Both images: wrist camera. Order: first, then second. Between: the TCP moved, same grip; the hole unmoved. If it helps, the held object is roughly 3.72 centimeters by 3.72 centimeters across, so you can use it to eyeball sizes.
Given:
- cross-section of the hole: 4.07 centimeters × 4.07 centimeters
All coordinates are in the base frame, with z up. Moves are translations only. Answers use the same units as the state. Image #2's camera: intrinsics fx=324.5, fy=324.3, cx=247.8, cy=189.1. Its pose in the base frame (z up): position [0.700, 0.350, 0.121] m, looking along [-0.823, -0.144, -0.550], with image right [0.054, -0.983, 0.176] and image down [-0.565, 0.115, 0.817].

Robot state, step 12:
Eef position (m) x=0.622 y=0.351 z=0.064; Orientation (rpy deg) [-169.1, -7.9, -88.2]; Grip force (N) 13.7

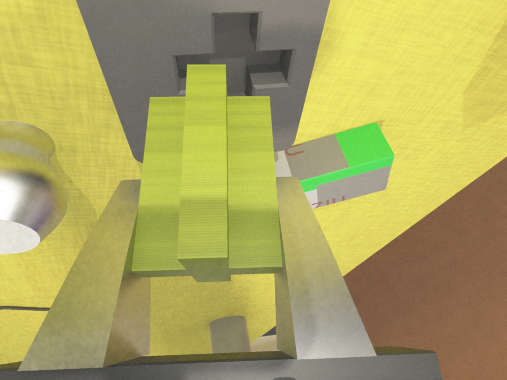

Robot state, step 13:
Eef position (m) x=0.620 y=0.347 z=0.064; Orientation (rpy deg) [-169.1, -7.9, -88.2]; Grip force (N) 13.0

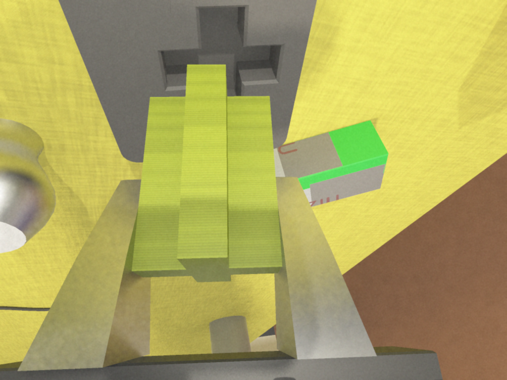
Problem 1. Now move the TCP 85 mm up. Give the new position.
x=0.620 y=0.347 z=0.149
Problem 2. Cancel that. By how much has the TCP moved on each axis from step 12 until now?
x=-0.002 y=-0.004 z=0.000
